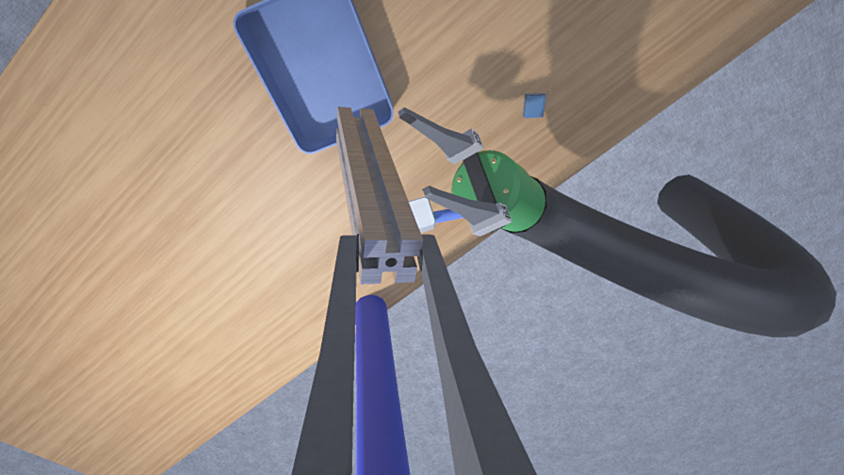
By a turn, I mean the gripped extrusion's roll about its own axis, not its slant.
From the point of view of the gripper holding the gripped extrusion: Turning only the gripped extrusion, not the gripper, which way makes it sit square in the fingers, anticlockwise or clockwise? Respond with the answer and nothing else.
anticlockwise
